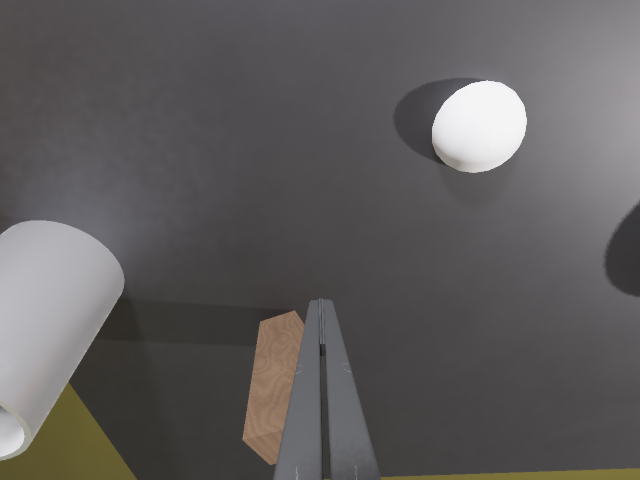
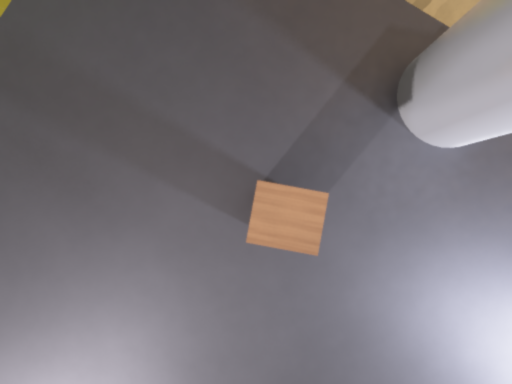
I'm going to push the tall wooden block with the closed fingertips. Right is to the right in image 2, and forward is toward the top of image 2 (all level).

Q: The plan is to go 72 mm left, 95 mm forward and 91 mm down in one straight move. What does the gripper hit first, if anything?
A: The tall wooden block
